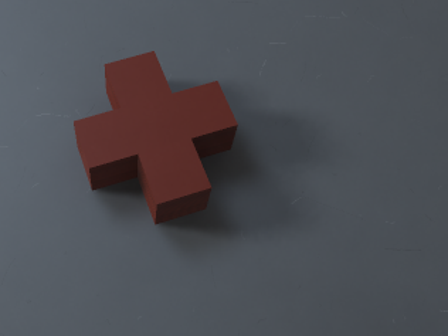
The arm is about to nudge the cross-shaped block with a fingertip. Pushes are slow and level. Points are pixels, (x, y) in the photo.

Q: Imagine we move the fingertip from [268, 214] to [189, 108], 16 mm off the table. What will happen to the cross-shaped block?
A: It slides, and turns counterclockwise by about 35° (seen from above).
